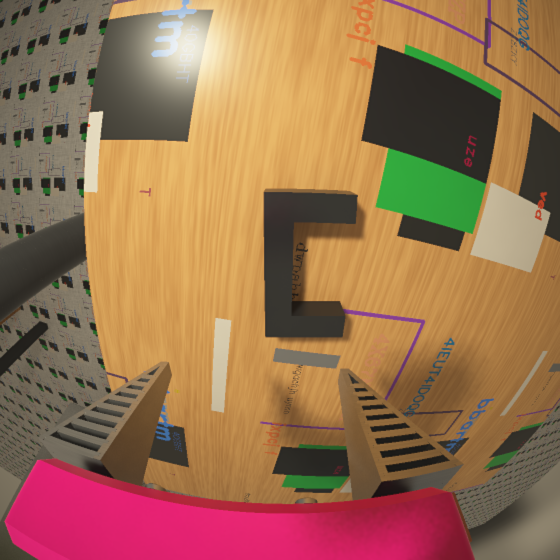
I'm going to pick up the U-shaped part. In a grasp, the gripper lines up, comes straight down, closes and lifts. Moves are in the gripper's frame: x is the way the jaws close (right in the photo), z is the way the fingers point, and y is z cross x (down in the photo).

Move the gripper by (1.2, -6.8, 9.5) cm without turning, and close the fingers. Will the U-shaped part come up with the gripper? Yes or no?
No
